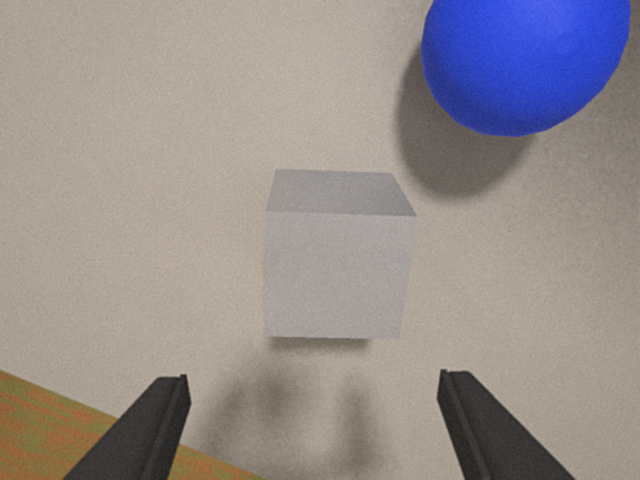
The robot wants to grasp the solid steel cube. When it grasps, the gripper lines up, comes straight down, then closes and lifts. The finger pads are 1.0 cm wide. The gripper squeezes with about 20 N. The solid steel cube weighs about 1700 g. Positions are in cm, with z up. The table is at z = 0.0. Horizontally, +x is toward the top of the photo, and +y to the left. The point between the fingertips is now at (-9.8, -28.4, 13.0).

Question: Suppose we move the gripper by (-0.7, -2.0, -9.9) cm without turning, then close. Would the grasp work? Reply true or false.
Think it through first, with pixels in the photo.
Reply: Open fingertips: (284, 246) and (422, 244)
Their height above the table: 3.1 cm
Way in: a finger hits the solid steel cube at (277, 286).
Answer: false

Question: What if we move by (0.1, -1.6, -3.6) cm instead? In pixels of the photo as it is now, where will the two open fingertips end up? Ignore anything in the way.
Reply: (262, 307) and (456, 304)

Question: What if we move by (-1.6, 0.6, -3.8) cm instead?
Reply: (204, 344) and (388, 341)
